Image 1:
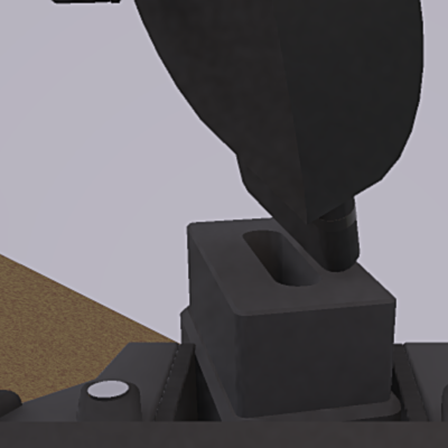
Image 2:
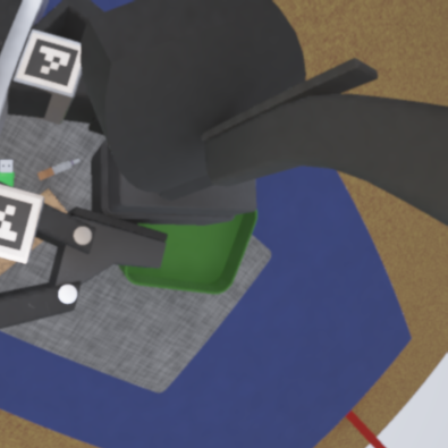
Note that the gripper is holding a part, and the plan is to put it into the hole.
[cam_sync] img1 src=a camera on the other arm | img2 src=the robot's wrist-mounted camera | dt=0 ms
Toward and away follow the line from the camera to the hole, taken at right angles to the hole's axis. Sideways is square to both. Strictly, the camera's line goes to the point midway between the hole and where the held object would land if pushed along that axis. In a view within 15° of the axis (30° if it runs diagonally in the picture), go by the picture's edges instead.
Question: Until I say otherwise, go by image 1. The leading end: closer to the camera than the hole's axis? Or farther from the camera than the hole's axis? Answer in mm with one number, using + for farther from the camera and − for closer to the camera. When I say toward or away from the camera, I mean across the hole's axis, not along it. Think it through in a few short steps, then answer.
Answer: Image 1: leading end at (299, 219), hole at (279, 255)
Image 2: leading end at (204, 178), hole at (193, 169)
Let g be the gap along the axis, d the offset away from image 1's camera, and s the offset to the right in image 1
s ≈ 2.6 mm
In image 1 it looks 4.8 mm out along the axis: 0.95 g + 0.31 d = 4.8
In image 2 it looks 3.0 mm across the axis (down is positive): 0.68 d + 0.73 s = 3.0
Solving: g = 4.5 mm, d = 1.6 mm
Answer: 1.6
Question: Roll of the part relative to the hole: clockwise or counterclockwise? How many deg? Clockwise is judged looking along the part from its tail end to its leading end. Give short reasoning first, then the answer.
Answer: Across its leading end, its midline runs from (283, 228) to (314, 210)
Matched to the hole, that would run from (281, 224) to (317, 213)
So it's rolled about 17° counterclockwise
Answer: counterclockwise, 17°
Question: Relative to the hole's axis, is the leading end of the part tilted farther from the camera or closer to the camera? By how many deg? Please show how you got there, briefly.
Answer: If it were straight, the part would be seen about 74° from end-on
It's seen about 44° from end-on
Its tail end leans 74 - 44 = 30° closer to the camera, so its leading end points farther from the camera
Answer: farther, 30°
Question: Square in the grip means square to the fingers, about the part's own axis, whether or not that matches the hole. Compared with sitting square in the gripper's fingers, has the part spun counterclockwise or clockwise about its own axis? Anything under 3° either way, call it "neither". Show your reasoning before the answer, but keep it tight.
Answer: Across its leading end, its midline runs from (283, 228) to (314, 210)
Square in the fingers, that would run from (280, 224) to (317, 214)
So it's rolled about 20° counterclockwise
Answer: counterclockwise
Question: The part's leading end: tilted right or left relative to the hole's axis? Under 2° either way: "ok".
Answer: right
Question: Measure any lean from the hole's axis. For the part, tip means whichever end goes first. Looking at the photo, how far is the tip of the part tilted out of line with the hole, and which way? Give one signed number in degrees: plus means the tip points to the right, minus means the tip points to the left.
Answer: 8°
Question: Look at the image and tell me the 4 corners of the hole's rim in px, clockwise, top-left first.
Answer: (238, 231), (278, 229), (327, 283), (279, 287)
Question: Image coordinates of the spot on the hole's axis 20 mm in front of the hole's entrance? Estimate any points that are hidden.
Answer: (280, 100)
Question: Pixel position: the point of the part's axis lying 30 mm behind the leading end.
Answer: (262, 18)
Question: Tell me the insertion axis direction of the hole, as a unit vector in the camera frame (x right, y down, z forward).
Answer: [-0.01, 0.92, 0.40]
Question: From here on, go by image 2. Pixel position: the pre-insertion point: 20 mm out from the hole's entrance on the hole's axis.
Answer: (232, 150)
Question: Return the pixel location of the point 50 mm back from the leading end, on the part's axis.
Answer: (183, 15)
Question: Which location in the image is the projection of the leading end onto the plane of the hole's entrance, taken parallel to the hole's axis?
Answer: (197, 181)
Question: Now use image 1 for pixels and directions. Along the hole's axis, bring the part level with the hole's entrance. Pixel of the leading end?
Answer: (298, 251)
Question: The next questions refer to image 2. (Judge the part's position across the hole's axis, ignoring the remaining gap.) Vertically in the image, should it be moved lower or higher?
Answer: Higher
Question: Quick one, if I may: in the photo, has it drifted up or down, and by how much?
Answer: Down, 3.1 mm
